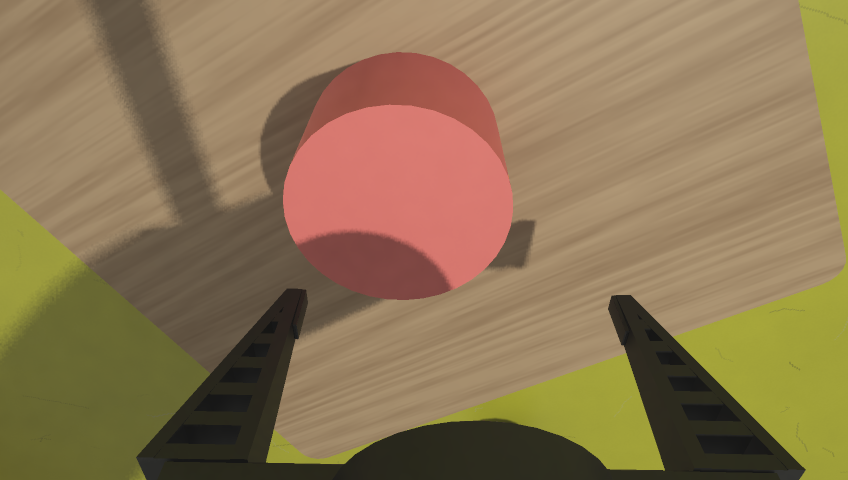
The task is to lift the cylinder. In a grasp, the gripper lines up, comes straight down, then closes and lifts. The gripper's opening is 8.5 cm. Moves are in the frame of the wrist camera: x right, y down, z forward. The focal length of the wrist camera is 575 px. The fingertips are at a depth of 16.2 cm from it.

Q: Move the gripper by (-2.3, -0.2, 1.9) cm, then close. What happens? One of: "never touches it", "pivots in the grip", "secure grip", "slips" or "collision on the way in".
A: slips

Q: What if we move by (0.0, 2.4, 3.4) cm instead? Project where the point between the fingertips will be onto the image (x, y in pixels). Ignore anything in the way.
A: (452, 358)

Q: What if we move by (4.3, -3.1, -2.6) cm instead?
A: (645, 178)

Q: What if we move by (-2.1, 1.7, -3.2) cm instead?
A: (373, 387)

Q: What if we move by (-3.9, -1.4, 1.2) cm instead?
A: (327, 249)
